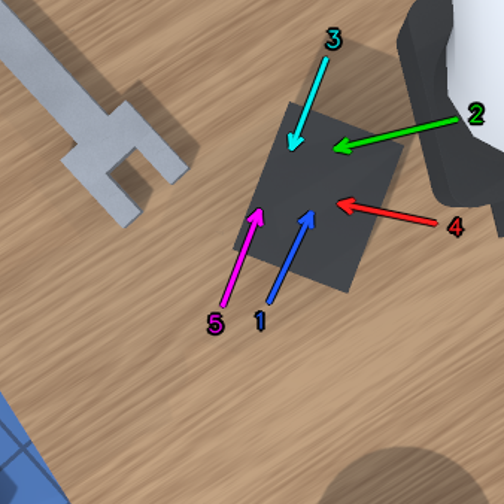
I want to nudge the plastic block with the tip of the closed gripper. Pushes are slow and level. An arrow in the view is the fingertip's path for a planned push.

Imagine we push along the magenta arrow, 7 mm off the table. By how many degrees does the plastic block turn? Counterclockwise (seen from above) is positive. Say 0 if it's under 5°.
-26
